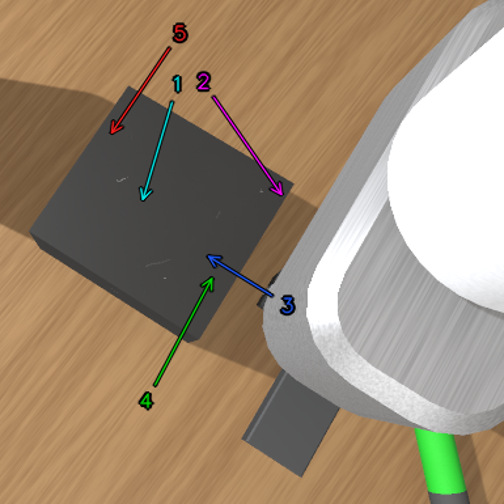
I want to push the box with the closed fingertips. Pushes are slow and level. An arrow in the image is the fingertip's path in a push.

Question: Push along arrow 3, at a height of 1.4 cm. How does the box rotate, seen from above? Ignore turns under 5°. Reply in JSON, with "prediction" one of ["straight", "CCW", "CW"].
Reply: {"prediction": "straight"}
